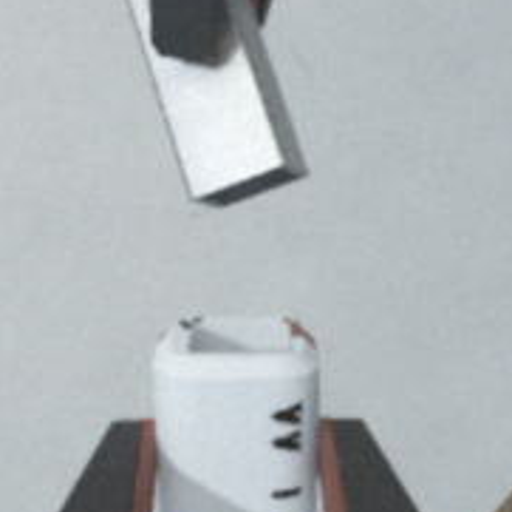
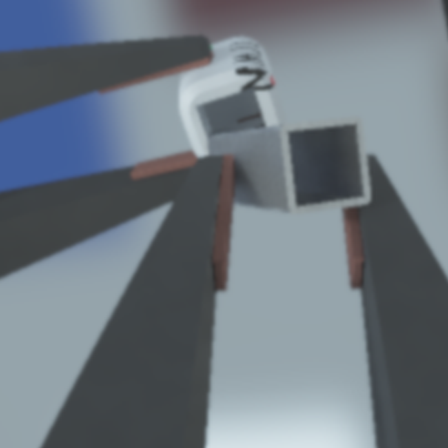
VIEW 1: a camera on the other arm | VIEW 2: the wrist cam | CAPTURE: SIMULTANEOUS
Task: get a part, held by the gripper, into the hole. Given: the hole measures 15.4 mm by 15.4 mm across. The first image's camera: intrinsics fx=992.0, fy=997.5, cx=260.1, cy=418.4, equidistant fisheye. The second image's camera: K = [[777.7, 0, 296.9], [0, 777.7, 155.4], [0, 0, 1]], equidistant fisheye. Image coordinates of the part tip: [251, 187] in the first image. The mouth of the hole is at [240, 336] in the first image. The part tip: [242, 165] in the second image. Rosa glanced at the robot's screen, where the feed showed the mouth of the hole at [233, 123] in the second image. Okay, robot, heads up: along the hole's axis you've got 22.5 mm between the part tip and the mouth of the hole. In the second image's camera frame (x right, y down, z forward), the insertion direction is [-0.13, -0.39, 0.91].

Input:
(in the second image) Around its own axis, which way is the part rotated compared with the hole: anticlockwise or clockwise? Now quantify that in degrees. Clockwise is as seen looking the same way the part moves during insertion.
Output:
clockwise, 15°

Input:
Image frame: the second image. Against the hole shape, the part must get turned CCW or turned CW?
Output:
CCW

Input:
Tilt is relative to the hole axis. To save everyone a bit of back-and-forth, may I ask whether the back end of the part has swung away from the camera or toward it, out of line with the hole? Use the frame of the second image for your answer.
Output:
Toward

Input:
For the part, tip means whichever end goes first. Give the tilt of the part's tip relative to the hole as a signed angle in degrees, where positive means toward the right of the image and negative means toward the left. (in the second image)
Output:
-17°

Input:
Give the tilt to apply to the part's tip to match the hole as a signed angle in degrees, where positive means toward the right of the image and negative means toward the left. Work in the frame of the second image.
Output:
+17°

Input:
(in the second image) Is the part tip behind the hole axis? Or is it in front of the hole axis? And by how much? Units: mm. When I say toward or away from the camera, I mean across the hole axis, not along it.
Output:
behind, 2 mm

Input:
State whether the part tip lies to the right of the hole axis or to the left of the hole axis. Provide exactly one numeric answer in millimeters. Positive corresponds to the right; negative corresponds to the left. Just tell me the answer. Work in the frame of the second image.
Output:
0

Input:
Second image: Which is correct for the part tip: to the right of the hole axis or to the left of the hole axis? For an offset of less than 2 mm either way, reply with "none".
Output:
none

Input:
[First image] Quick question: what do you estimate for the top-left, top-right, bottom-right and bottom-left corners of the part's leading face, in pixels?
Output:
[187, 200], [286, 162], [311, 175], [221, 209]

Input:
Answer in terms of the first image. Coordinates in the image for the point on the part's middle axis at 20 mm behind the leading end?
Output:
[210, 62]

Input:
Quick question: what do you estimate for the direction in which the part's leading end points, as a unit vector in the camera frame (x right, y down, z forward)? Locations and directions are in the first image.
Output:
[0.31, 0.95, 0.03]

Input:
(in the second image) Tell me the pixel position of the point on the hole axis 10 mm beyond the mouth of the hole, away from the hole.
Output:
[236, 138]

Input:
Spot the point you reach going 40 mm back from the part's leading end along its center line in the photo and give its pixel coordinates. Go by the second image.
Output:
[307, 164]

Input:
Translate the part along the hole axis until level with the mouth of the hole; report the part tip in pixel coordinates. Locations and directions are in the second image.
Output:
[236, 129]

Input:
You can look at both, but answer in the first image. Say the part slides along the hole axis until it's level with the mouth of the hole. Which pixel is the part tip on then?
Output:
[252, 336]
